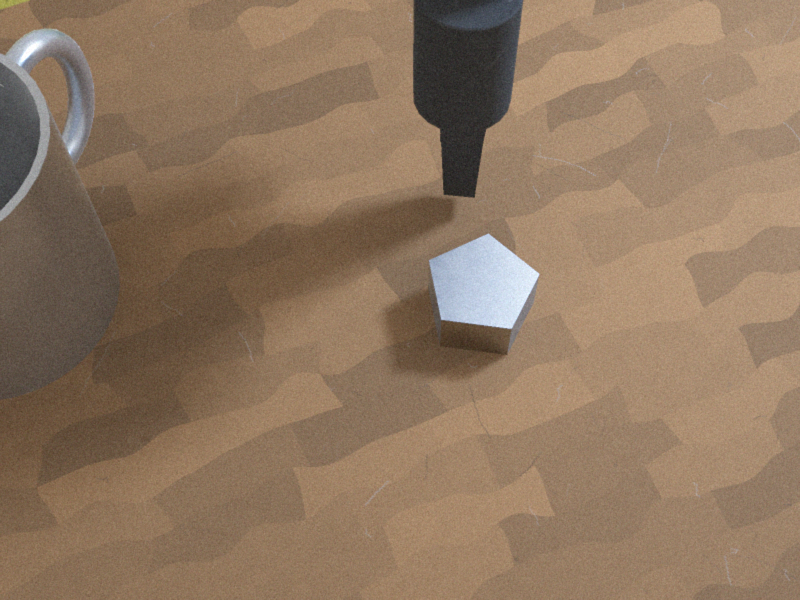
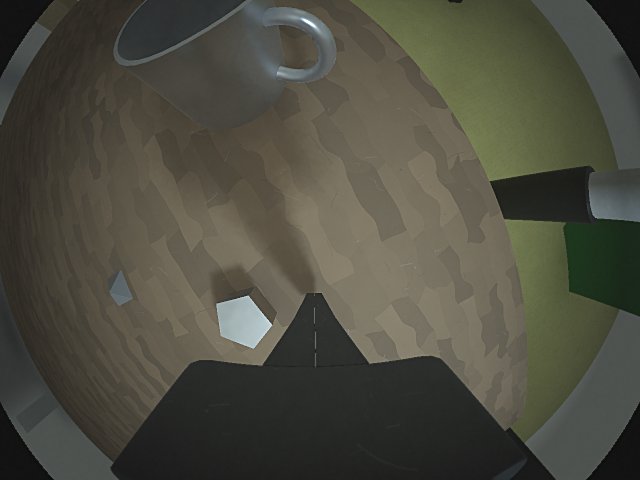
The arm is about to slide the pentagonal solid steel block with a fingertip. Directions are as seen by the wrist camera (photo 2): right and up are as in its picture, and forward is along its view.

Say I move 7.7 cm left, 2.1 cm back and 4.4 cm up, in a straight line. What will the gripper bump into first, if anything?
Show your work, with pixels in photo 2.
Path of the gripper's tip: (314, 300) to (195, 236)
Height above the table: 0.9 cm to 2.3 cm
Nothing is in the way.
Answer: Nothing

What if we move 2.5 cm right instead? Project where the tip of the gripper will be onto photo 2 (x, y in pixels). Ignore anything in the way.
(350, 300)

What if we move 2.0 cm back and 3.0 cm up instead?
(313, 260)

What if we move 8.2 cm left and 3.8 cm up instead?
(203, 245)

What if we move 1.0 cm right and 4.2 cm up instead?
(329, 240)
